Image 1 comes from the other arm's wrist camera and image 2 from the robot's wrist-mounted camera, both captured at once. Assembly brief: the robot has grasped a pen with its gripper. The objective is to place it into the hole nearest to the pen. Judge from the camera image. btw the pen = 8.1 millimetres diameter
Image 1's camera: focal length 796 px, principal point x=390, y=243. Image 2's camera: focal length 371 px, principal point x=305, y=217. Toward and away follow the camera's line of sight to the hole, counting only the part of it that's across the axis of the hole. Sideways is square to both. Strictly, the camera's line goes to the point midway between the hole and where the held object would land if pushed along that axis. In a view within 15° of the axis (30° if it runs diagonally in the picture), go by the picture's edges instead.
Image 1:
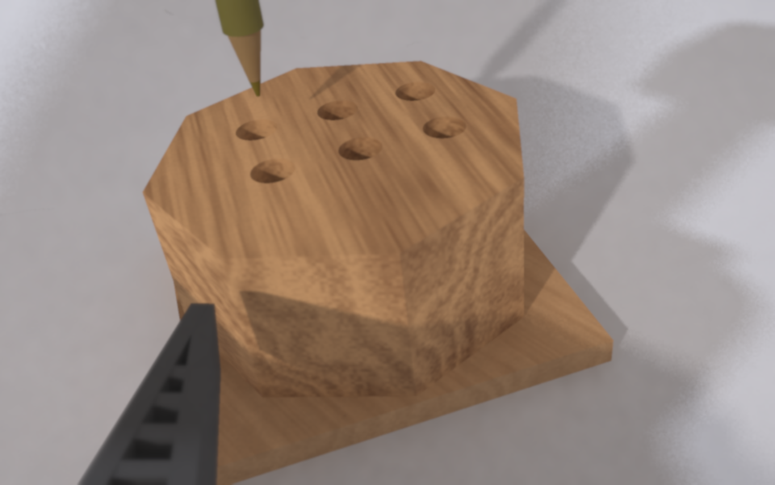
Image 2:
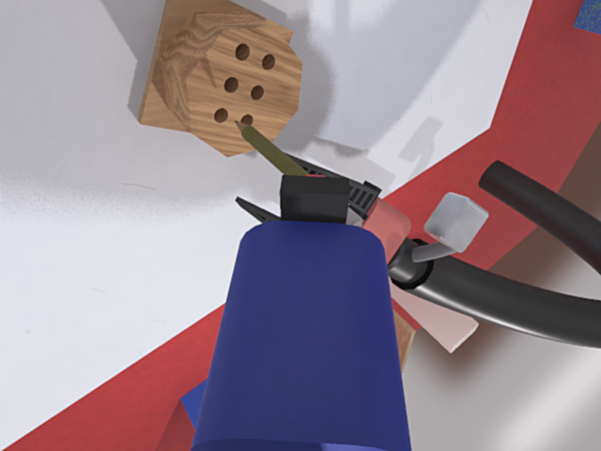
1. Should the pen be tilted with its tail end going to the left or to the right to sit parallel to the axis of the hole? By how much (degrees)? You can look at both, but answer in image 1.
0°
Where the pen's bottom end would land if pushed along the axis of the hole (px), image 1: x=267, y=135
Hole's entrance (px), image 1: x=256, y=129
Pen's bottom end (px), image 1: x=258, y=95
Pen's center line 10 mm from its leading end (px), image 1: x=248, y=49
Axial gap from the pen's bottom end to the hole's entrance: 0.92 cm
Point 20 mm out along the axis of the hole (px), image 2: x=238, y=131
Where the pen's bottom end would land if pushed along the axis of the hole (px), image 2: x=227, y=114
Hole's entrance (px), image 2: x=221, y=115
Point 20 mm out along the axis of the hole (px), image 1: x=236, y=41

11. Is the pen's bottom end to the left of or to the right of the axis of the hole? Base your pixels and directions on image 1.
Right

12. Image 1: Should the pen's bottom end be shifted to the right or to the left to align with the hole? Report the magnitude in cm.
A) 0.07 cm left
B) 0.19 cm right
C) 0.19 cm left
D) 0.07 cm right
C
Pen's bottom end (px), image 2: x=235, y=120

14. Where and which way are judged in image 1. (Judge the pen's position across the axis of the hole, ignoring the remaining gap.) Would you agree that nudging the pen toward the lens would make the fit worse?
Yes
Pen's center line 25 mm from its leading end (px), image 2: x=258, y=141

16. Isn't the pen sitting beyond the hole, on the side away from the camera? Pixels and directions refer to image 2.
Yes

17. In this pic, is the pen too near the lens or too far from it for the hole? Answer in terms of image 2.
Too far
